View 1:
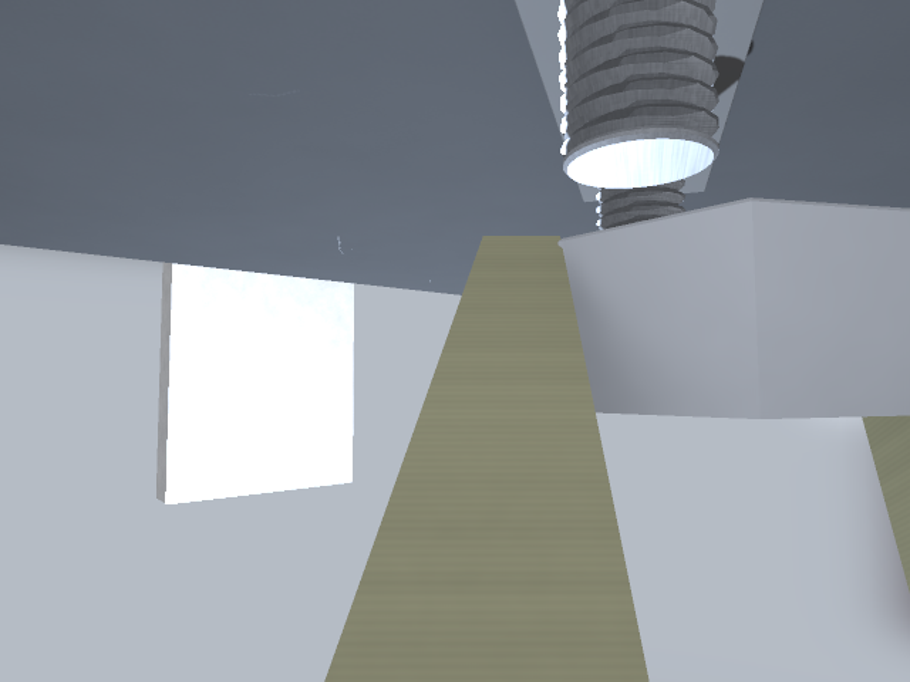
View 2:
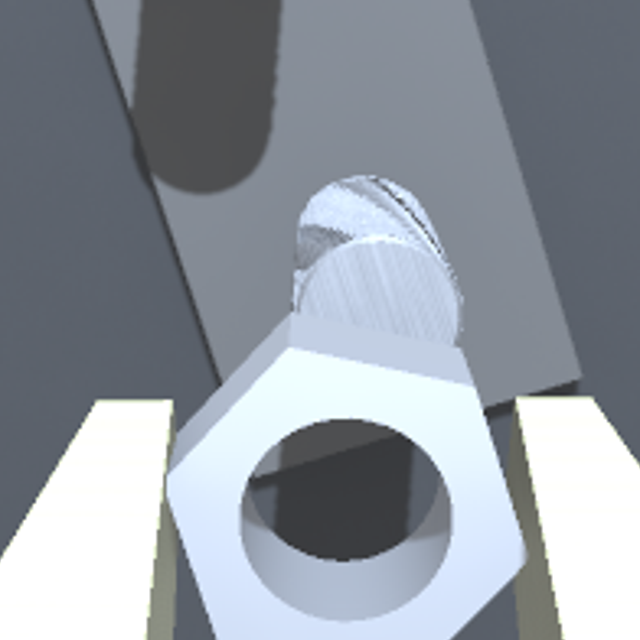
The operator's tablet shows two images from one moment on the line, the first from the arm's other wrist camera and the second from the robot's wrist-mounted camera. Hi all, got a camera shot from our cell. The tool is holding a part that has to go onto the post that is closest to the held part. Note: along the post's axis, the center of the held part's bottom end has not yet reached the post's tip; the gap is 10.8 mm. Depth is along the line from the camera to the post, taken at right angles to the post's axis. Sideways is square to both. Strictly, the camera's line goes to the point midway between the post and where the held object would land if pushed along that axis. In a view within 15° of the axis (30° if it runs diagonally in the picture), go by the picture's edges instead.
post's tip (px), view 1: (638, 166)
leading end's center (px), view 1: (722, 246)
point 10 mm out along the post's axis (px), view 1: (640, 261)
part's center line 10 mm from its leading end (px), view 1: (726, 364)
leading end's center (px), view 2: (343, 469)
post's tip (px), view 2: (378, 318)
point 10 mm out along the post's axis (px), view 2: (383, 343)
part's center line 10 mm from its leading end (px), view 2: (345, 506)
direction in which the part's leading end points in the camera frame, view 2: [0.02, -0.17, 0.98]
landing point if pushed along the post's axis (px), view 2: (340, 434)
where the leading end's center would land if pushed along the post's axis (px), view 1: (718, 120)
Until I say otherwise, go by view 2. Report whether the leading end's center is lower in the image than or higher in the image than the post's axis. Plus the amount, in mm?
lower, 11 mm
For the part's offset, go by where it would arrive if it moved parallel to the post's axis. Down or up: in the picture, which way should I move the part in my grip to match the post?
up
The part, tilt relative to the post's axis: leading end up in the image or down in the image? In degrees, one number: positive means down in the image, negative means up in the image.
0
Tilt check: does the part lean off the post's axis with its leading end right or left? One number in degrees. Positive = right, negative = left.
0
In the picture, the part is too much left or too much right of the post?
Too much left
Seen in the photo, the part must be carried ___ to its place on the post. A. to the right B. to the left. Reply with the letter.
A
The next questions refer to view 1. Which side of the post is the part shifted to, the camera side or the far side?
The camera side, 9 mm.
